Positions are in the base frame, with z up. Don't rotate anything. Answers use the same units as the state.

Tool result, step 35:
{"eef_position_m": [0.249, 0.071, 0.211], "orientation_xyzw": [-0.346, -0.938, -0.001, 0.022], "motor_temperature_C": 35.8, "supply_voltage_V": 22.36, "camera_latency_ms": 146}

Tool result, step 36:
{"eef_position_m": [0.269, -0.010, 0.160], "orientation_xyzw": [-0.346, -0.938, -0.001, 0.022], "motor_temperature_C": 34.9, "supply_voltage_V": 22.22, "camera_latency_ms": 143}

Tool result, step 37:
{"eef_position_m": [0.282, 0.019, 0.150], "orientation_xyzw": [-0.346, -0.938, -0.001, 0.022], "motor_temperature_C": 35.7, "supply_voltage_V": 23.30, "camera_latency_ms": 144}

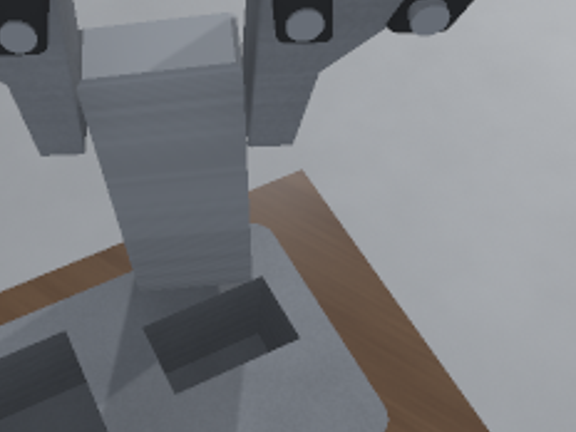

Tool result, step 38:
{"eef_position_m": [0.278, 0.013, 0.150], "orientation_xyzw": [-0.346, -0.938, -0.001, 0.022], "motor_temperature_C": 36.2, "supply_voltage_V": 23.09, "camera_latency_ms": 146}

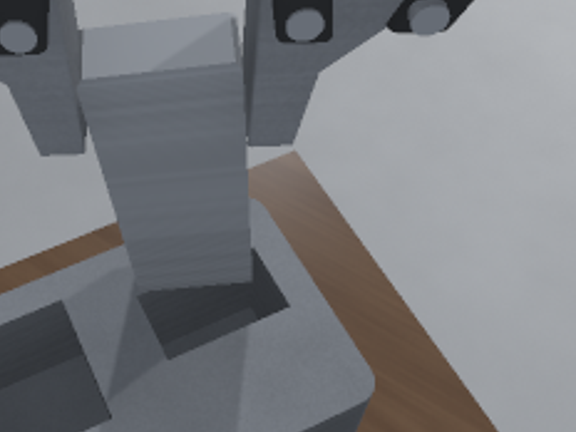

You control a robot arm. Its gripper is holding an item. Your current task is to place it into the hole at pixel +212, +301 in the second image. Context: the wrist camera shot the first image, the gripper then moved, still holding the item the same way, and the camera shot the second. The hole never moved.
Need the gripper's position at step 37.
[0.282, 0.019, 0.150]
